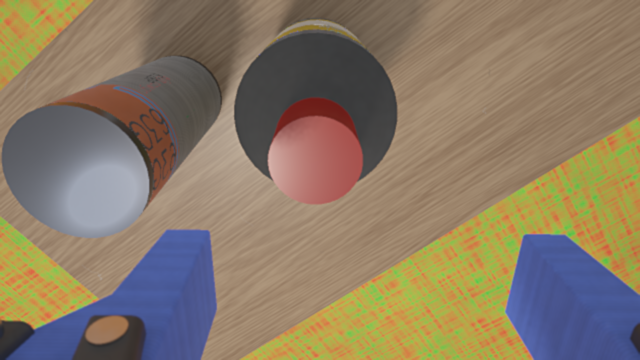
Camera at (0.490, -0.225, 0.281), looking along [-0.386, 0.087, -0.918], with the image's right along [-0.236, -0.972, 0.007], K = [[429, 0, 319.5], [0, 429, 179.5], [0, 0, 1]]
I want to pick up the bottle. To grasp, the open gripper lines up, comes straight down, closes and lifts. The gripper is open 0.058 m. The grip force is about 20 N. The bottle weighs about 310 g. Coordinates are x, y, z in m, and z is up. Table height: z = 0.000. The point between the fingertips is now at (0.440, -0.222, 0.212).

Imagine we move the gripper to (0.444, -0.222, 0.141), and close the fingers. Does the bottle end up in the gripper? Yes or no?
Yes

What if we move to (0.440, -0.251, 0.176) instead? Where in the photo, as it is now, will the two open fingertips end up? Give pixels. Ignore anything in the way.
(346, 169) and (564, 172)

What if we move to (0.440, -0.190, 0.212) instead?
(58, 304) and (349, 307)

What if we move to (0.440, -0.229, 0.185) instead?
(264, 202) and (497, 205)
